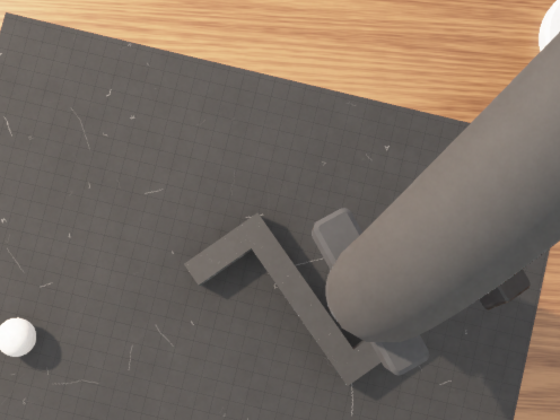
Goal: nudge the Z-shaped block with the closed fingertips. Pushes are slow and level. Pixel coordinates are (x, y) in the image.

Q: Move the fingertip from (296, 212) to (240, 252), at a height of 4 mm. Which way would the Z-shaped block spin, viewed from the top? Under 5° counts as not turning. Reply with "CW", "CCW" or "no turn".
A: CCW

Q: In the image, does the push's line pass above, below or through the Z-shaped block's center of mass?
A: Above it

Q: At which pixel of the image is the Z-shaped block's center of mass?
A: (301, 298)
